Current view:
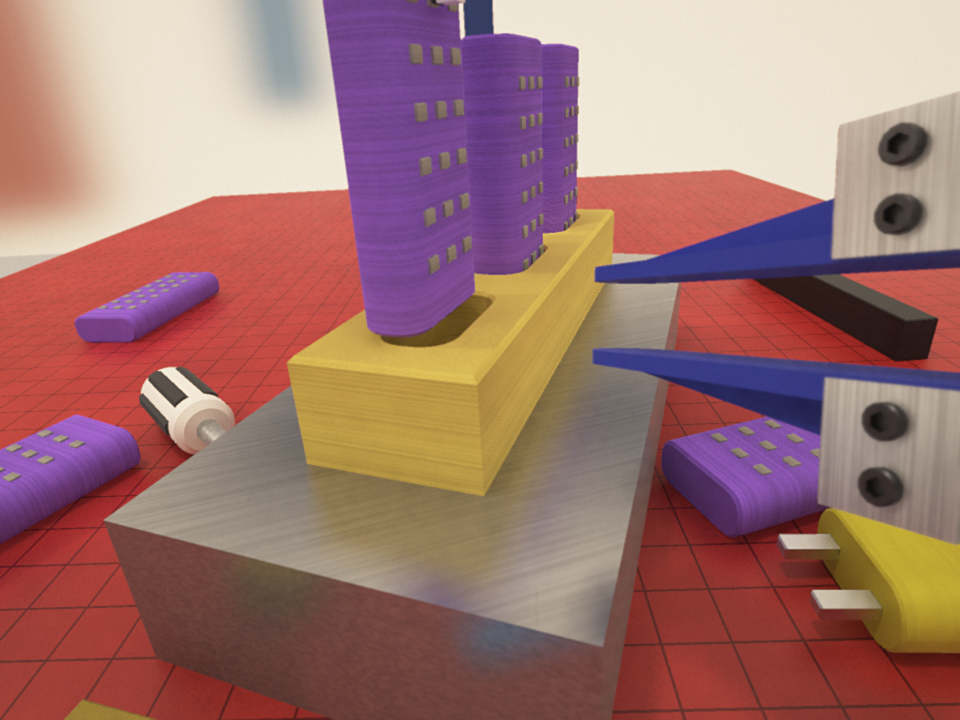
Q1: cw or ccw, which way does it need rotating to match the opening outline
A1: ccw
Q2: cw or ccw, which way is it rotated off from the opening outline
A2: cw
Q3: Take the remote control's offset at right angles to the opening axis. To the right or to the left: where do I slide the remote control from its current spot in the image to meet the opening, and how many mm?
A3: To the right, 4.7 mm
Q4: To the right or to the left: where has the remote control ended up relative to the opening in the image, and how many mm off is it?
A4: To the left, 4.7 mm
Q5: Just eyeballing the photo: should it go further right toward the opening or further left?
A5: It should go further right.
